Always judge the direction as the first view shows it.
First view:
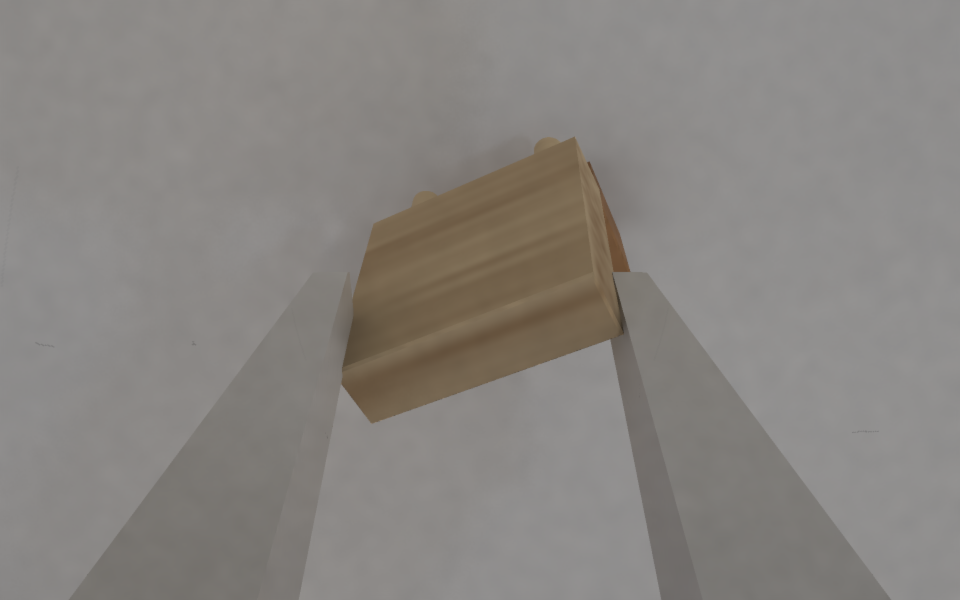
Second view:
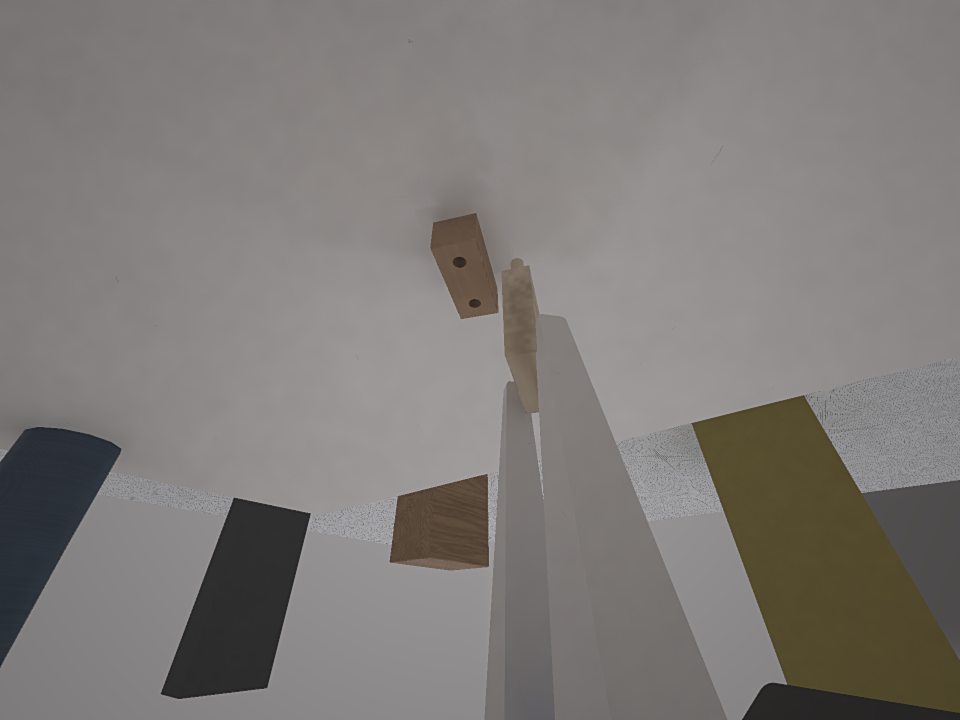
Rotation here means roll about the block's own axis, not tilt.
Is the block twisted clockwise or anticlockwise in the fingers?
anticlockwise
